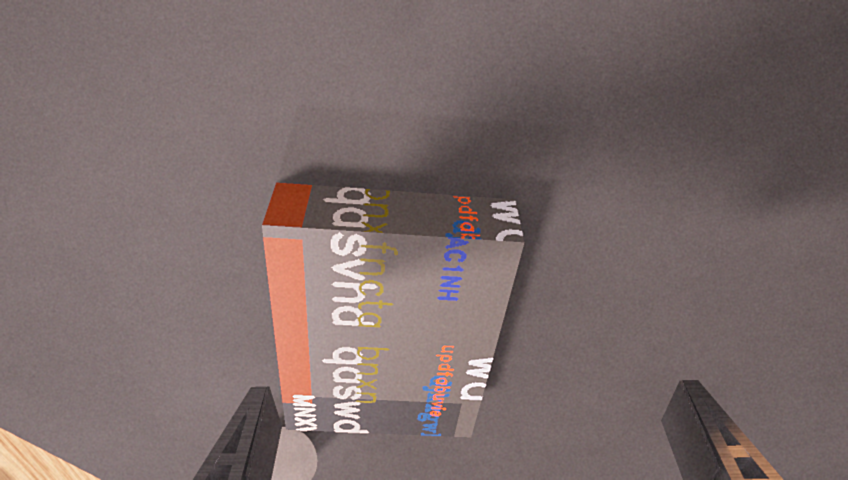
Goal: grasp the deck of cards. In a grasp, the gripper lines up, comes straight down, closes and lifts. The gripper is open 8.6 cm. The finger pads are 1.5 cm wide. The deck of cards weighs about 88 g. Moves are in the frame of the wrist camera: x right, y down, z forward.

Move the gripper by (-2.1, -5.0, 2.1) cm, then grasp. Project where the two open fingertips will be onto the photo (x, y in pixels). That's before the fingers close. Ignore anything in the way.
(216, 185) and (552, 180)

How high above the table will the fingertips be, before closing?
0.7 cm

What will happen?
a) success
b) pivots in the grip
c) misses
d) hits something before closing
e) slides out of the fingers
e

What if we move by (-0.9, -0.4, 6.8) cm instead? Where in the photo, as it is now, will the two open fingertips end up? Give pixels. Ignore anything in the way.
(303, 335) and (557, 331)

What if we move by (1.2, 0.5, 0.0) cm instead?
(333, 428) and (726, 422)

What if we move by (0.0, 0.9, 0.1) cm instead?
(278, 445) and (666, 439)

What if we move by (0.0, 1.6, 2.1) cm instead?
(297, 444) and (634, 439)

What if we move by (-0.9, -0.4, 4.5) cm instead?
(285, 347) and (573, 343)

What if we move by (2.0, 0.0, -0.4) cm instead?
(365, 412) and (771, 406)

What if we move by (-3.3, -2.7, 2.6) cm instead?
(178, 274) and (503, 269)
